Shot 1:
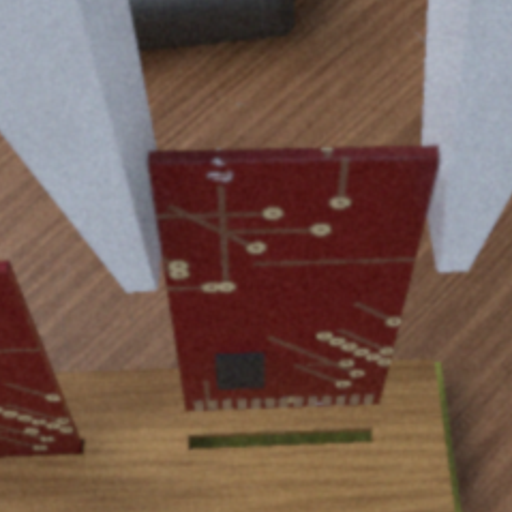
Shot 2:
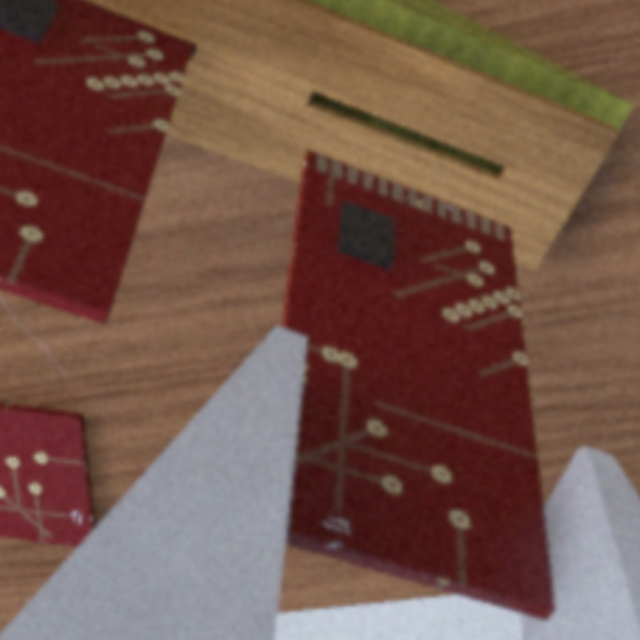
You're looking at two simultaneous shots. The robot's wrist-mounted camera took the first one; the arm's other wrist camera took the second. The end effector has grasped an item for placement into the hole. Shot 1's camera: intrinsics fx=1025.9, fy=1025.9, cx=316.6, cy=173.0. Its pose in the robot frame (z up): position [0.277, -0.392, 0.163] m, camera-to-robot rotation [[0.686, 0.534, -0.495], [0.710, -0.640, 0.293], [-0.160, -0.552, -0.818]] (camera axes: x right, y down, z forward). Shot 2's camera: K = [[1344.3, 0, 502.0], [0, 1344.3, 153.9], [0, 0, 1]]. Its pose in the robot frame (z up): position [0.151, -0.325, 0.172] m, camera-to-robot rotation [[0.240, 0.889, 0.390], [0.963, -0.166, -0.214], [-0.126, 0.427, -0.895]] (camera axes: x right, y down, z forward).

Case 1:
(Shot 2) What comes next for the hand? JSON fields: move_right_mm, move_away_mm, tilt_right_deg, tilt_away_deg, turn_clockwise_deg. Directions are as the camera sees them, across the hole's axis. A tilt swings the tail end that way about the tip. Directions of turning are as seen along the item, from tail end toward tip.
{"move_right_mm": 0.0, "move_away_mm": 0.0, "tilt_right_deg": 0, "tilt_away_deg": 0, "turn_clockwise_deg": 0}
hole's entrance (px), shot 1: (281, 437)
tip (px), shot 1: (282, 403)
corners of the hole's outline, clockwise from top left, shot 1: (188, 434), (372, 427), (373, 441), (188, 448)
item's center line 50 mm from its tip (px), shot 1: (292, 217)
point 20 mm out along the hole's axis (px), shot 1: (284, 386)
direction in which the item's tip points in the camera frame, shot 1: [-0.05, 0.57, 0.82]
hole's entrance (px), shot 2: (409, 137)
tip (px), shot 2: (409, 192)
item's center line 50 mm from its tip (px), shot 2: (409, 480)
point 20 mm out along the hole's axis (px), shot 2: (409, 220)
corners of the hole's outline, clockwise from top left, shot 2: (313, 91), (508, 168), (500, 181), (306, 105)
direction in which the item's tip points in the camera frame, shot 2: [-0.06, -0.51, 0.86]
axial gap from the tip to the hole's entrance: 13.8 mm
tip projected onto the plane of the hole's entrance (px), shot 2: (409, 137)
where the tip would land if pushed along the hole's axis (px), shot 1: (281, 437)
